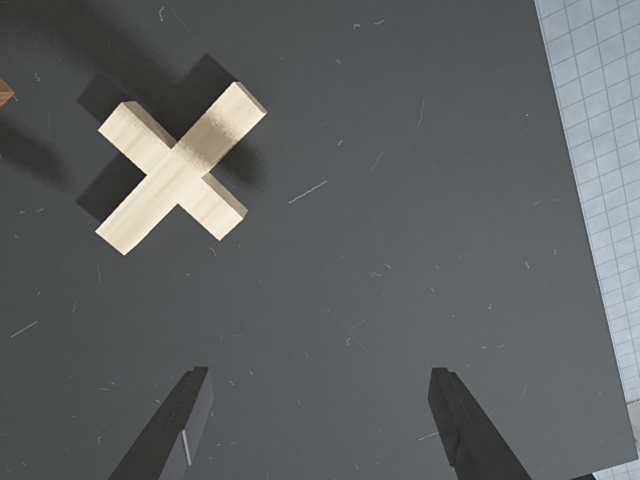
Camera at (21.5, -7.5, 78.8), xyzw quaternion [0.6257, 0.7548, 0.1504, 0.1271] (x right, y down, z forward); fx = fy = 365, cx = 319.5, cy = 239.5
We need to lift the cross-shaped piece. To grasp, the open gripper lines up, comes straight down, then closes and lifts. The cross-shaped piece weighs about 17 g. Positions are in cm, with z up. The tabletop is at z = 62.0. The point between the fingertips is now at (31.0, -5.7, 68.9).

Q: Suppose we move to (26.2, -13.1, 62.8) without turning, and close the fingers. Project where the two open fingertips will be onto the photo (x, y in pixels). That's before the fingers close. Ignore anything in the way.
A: (91, 175) and (264, 175)

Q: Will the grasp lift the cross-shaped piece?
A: Yes.

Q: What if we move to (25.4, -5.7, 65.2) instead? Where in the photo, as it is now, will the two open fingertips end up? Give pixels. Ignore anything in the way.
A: (248, 204) and (446, 204)

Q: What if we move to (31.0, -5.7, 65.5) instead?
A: (233, 325) and (408, 326)

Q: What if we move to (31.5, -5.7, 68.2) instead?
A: (216, 379) and (420, 380)

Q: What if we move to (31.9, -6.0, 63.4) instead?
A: (235, 314) and (388, 315)
